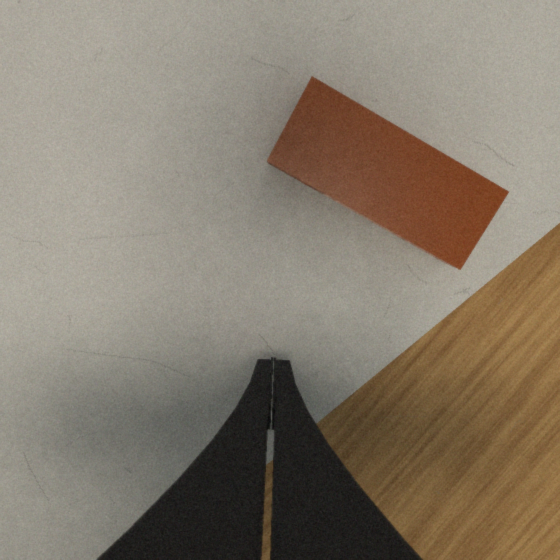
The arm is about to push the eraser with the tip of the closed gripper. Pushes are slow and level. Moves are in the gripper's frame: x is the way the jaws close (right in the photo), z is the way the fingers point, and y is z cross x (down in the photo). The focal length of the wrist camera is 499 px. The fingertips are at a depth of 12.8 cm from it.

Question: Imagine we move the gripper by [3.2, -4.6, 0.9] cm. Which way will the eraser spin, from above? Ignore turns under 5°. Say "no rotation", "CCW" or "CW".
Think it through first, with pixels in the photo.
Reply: The push goes from [273, 369] to [414, 187].
In the photo, it goes mostly up.
The center of mass is at [383, 176].
The push's line passes right of the center of mass.
Pushing up, right of the center of mass, turns it counterclockwise.
Answer: CCW
